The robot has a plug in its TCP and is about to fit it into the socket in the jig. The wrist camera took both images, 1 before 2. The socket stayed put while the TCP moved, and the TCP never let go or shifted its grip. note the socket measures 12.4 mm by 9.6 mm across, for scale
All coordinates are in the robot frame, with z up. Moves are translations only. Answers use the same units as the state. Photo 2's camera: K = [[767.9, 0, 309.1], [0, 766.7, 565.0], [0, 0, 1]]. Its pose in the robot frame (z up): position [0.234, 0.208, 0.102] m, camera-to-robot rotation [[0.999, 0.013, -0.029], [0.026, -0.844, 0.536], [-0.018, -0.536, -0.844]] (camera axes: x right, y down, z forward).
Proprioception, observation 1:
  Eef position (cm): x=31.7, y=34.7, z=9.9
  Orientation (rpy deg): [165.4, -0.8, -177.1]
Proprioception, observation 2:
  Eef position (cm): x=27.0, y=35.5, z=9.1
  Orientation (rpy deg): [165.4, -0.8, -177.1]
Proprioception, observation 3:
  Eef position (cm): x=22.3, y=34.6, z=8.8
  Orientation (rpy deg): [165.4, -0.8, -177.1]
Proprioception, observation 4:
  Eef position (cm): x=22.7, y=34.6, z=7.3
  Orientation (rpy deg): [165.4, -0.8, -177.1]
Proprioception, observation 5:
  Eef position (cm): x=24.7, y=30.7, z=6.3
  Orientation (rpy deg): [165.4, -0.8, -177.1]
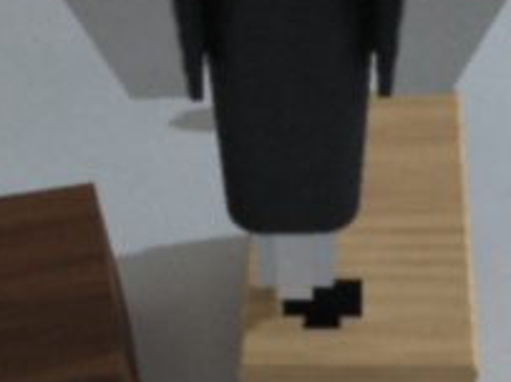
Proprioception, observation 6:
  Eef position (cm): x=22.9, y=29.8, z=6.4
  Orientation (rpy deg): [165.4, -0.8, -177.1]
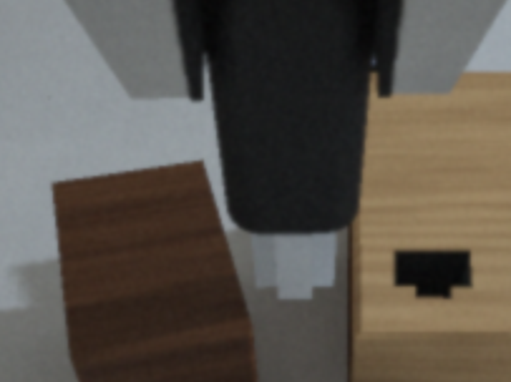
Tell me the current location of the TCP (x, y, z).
x=22.9, y=29.8, z=6.4
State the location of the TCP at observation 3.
x=22.3, y=34.6, z=8.8
